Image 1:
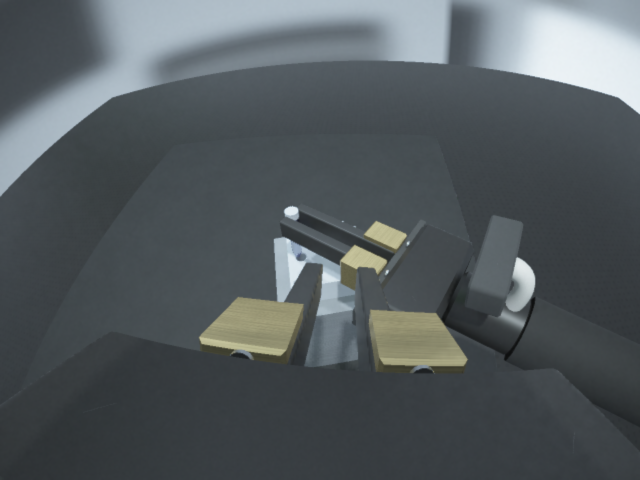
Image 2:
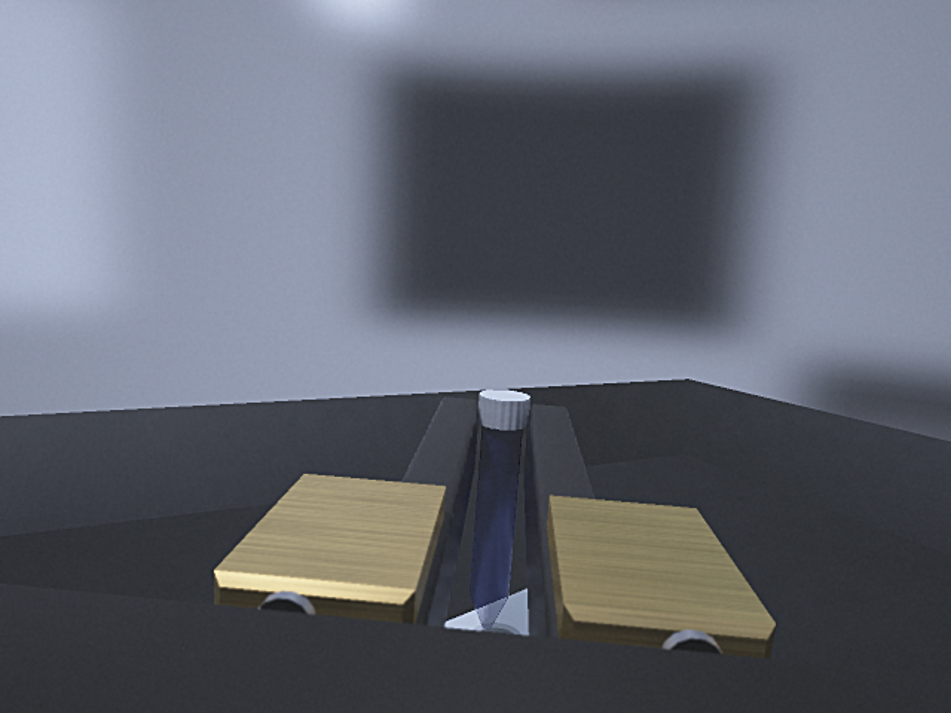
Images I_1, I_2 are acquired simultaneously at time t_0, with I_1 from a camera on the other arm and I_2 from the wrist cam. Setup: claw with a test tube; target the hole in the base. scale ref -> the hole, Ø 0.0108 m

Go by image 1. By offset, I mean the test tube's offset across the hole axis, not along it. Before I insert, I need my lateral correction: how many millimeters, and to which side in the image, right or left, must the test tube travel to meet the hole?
3 mm, right
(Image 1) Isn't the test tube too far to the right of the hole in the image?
No
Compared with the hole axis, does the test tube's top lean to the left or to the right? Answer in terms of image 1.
right
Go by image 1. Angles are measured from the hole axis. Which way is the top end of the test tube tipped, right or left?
It's tipped right.
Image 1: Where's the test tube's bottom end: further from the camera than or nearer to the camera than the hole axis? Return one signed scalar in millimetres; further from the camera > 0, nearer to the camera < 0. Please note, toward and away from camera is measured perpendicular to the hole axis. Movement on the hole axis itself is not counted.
-1
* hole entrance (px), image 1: (301, 256)
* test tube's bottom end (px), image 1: (298, 256)
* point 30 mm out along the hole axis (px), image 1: (296, 235)
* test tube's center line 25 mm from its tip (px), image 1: (295, 238)
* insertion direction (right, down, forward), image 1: [0.08, 0.69, 0.72]
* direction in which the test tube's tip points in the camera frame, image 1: [0.04, 0.70, 0.71]
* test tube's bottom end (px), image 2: (486, 626)
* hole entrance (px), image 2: (496, 636)
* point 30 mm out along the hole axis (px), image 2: (502, 520)
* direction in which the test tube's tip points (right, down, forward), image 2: [-0.07, 0.98, 0.16]
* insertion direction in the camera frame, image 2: [-0.04, 0.99, 0.14]
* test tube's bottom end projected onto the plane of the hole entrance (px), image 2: (486, 631)
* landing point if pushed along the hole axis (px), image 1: (298, 257)
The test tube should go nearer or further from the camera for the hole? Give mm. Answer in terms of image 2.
Nearer, 2 mm.
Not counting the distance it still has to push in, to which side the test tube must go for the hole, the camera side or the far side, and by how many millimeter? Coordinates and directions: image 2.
To the camera side, 2 mm.
